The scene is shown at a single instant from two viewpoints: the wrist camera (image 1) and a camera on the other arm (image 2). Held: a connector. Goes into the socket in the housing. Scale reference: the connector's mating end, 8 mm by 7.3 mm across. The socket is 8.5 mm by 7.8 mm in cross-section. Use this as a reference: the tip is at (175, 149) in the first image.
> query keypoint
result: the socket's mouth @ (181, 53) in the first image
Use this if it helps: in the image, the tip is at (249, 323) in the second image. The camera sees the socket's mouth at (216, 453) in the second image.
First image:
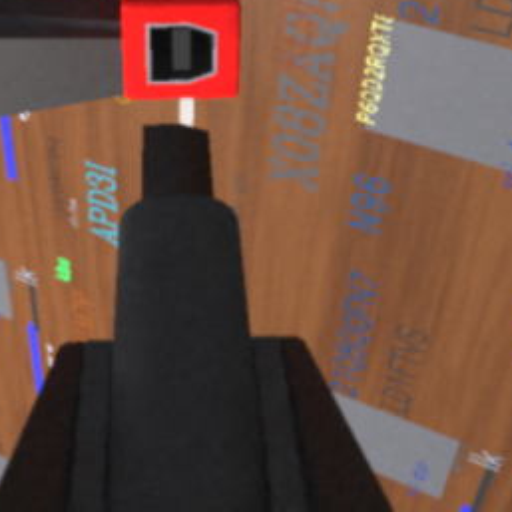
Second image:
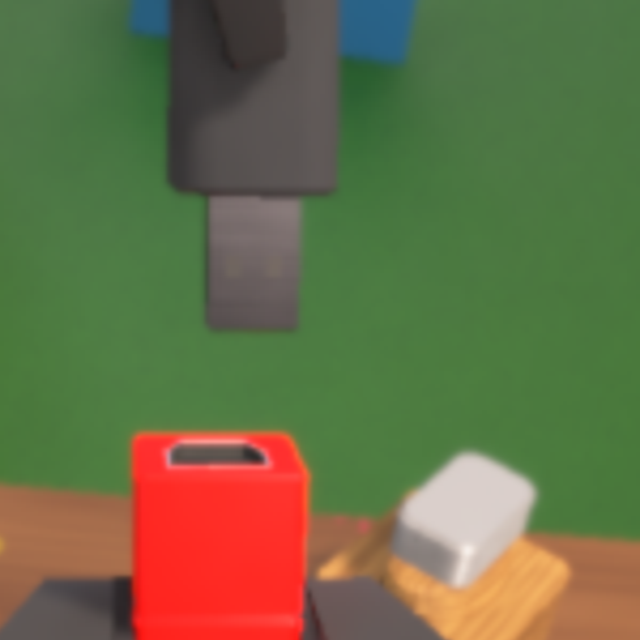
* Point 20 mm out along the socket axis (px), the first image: (187, 188)
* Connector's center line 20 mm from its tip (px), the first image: (181, 324)
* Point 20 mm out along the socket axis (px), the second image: (219, 238)
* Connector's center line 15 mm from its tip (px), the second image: (251, 156)
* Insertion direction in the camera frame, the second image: [0.00, 0.97, 0.25]
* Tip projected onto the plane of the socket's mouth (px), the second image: (246, 456)
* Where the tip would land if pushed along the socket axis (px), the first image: (173, 71)
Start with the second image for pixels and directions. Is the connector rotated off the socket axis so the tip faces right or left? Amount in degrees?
0 degrees
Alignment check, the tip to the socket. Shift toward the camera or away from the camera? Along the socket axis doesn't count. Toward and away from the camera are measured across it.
Away
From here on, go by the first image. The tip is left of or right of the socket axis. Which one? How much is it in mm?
1.1 mm left
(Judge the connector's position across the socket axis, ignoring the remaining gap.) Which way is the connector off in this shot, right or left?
It's off to the left.
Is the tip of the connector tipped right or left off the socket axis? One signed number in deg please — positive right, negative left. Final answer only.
0
